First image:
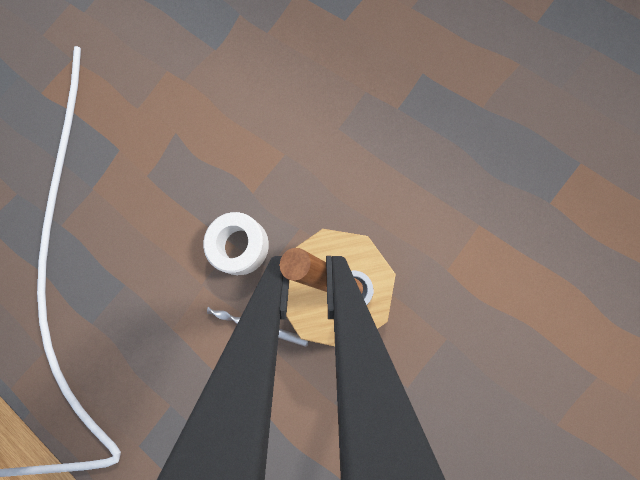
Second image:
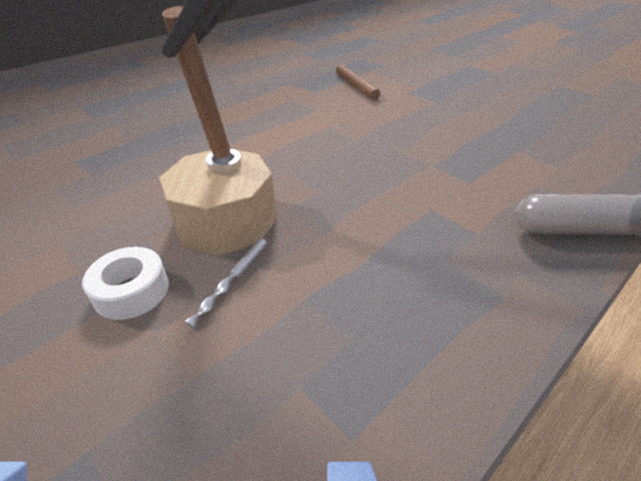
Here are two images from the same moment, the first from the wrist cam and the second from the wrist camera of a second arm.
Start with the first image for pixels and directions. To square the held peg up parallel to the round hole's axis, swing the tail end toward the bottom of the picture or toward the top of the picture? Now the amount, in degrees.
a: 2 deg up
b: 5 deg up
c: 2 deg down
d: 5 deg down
c
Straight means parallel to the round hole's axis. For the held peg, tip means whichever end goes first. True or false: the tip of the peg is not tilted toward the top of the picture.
True
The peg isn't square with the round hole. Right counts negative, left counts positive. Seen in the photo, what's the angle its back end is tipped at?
11°
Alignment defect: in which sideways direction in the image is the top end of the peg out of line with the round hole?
Left
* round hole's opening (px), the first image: (353, 289)
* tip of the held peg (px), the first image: (352, 289)
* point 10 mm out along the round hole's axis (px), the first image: (352, 288)
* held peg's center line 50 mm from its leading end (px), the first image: (319, 274)
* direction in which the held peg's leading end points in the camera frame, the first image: [0.32, 0.20, 0.92]
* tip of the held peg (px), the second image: (221, 152)
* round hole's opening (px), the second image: (223, 157)
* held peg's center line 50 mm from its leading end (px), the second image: (193, 67)
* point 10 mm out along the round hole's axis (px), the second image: (220, 141)
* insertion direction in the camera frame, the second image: [0.02, 0.75, 0.66]
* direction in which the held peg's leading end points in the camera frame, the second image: [0.08, 0.62, 0.78]
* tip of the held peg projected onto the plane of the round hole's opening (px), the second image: (222, 157)
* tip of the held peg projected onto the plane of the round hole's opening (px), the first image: (352, 289)
